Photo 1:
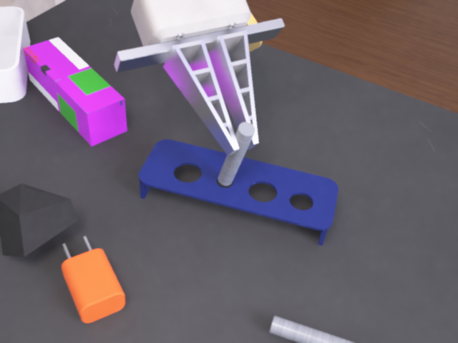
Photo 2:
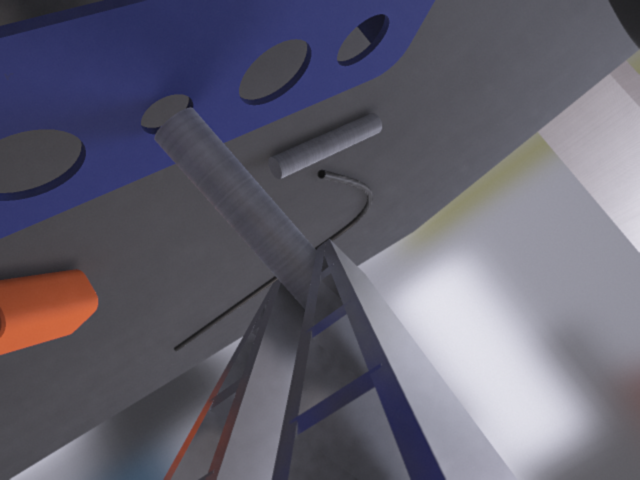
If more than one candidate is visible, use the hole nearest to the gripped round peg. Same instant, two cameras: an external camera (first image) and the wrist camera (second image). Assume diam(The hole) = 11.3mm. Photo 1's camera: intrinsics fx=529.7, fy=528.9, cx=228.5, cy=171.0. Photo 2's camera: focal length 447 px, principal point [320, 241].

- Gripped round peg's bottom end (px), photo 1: [225, 179]
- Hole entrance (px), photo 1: [224, 181]
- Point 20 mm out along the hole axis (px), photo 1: [227, 160]
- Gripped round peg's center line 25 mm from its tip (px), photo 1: [233, 159]
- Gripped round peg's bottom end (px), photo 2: [174, 124]
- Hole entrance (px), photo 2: [167, 115]
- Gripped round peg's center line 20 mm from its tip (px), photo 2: [242, 201]
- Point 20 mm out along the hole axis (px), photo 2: [221, 194]
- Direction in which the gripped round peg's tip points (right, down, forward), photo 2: [-0.65, -0.75, -0.10]
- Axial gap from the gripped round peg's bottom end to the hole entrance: 2.5 mm
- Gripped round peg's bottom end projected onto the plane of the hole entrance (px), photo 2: [168, 115]
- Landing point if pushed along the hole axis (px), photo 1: [224, 181]
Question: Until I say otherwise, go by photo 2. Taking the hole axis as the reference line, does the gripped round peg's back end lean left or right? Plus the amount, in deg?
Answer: 8 degrees right
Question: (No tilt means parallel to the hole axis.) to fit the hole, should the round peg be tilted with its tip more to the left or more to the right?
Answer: right
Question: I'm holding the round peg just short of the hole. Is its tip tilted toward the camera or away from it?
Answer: Toward the camera.
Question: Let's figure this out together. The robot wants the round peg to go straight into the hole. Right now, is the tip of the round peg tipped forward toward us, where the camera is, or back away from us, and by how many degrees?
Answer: Forward toward us, 14 degrees.
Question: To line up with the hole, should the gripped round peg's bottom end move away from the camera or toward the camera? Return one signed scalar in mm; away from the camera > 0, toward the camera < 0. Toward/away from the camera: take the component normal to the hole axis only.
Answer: -0.1
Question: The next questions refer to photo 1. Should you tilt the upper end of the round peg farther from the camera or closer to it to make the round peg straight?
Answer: farther
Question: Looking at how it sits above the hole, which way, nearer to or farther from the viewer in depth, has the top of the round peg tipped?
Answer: Toward the viewer
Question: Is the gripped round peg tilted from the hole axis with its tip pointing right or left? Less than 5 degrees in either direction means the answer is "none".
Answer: Left
